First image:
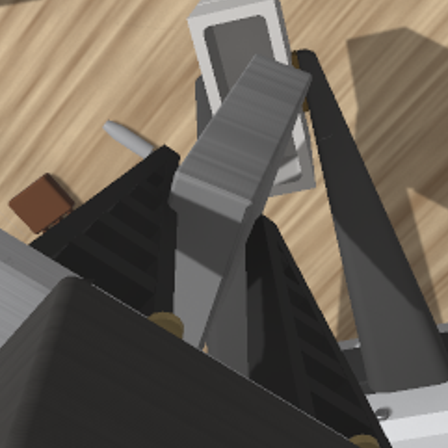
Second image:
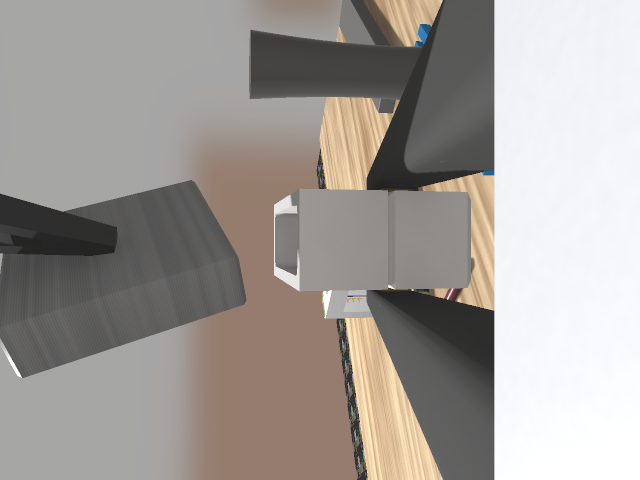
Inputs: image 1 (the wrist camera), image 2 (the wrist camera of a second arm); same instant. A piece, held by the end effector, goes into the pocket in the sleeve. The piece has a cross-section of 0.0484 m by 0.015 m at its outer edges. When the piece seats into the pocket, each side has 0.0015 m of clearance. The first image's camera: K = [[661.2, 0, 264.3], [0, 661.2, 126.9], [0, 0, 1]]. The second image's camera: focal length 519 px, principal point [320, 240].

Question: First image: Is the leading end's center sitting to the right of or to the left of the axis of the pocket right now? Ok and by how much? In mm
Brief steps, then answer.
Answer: Leading end at [259, 139], pocket at [254, 106]
Gap along the axis ≈ 19.1 mm
Pushed straight in, it lands at [261, 116]
Its miss has a component of 8.0 px to the right
Scale that way ≈ 3.46 px/mm
Offset = 8.0 / 3.46 = 2.3 mm
Answer: 2.3 mm right
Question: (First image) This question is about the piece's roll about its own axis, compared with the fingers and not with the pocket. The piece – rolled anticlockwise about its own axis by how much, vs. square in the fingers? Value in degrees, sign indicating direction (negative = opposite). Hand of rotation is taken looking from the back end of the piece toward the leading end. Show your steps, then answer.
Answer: Across its leading end, its midline runs from [235, 130] to [282, 149]
Square in the fingers, that would run from [240, 122] to [277, 156]
So it's rolled about 26° anticlockwise
Answer: +26
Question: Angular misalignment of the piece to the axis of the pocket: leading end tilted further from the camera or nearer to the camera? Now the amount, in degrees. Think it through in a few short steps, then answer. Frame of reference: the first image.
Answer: Leading end at [259, 139]
50 mm back along its center line: [191, 268]
If it were straight, that would be at [251, 232]
The difference has a component of 47.9 px further from the camera
At about 4.47 px/mm, that's 47.9 / 4.47 = 10.7 mm
Its back end leans asin(10.7 / 50) = 12° that way, so its leading end points nearer to the camera
Answer: 12 deg nearer
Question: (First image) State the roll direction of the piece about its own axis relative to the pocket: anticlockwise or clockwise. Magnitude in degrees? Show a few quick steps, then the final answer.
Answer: Across its leading end, its midline runs from [235, 130] to [282, 149]
Matched to the pocket, that would run from [235, 141] to [283, 137]
So it's rolled about 31° clockwise
Answer: 31 deg clockwise
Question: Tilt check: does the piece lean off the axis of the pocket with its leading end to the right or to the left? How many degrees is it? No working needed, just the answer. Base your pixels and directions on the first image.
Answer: 13 deg right
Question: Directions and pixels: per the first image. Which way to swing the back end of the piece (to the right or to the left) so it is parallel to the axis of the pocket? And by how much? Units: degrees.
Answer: 13 deg right
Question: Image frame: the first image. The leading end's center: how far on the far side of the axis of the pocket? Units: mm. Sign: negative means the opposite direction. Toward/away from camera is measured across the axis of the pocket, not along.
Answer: +2.6
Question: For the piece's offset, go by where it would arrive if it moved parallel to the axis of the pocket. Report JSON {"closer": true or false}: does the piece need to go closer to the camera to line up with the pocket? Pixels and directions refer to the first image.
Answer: {"closer": true}
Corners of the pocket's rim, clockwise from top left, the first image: [201, 27], [264, 13], [303, 180], [245, 191]
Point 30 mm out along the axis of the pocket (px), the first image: [249, 144]
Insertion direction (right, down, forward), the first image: [0.02, -0.34, 0.94]
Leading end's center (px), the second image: [218, 235]
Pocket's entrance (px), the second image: [284, 240]
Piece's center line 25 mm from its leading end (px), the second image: [127, 261]
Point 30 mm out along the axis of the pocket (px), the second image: [179, 240]
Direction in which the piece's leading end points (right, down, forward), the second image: [0.91, -0.28, 0.31]
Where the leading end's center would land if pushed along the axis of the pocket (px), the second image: [285, 235]
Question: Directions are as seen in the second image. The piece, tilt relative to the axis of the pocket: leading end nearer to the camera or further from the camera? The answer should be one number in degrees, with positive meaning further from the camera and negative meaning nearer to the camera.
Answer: +8
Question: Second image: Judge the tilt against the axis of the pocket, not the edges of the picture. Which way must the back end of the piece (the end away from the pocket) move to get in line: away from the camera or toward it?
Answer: Away from the camera
